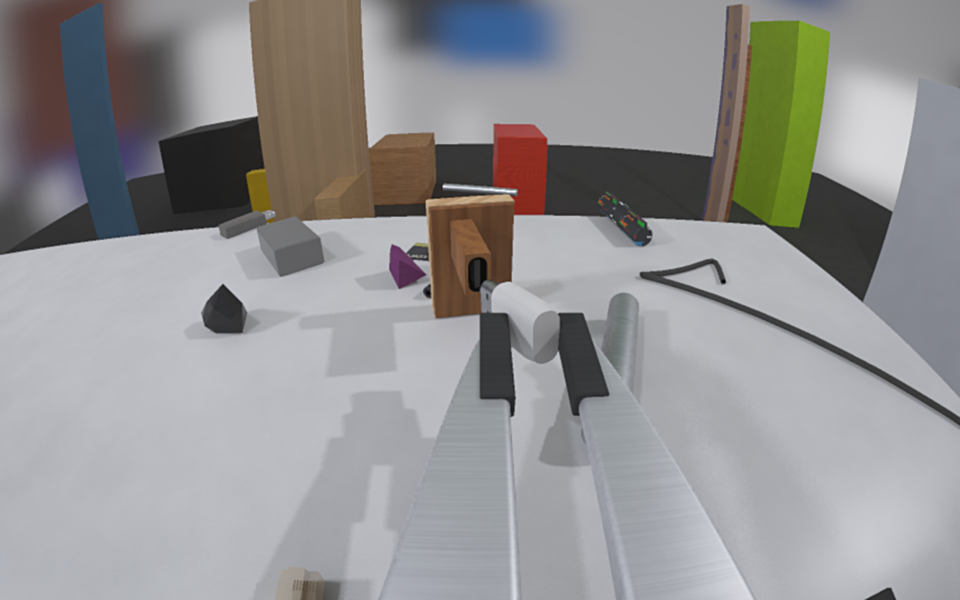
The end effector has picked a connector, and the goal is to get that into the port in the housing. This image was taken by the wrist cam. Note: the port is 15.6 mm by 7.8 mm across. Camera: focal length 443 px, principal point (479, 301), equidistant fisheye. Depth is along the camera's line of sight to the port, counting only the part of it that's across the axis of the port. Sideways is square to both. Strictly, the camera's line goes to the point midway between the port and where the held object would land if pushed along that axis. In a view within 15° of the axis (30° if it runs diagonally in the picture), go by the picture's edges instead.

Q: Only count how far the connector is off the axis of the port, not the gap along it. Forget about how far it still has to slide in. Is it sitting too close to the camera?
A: No

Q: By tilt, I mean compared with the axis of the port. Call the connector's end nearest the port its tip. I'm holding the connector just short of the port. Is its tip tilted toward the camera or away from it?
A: Away from the camera.

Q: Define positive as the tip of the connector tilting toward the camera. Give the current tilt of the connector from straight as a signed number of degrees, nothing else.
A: -3

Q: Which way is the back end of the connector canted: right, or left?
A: It's canted right.

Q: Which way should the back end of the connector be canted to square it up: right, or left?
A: It should be canted left.

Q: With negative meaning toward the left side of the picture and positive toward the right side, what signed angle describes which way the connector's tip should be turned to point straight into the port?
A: +17°
